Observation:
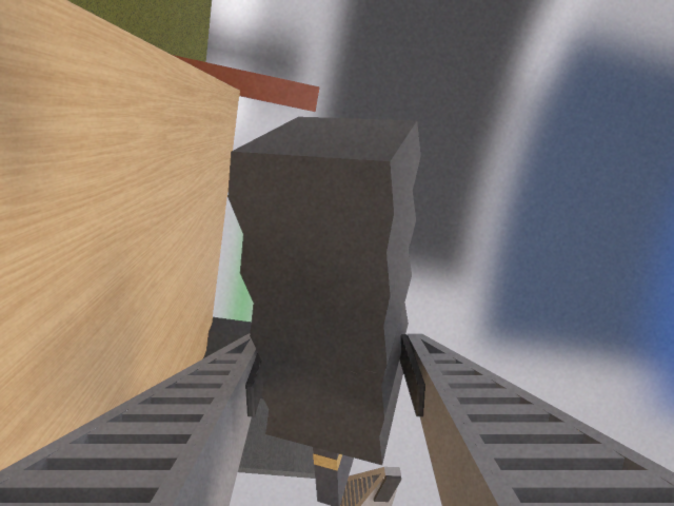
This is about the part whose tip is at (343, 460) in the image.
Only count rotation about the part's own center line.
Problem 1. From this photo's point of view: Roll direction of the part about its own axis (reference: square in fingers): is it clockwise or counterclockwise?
clockwise

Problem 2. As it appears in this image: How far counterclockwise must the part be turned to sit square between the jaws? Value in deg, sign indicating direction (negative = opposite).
17

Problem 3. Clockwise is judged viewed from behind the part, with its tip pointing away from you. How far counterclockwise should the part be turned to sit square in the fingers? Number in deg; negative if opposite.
17

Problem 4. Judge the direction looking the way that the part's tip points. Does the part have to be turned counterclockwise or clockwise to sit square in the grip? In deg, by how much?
counterclockwise, 17 degrees
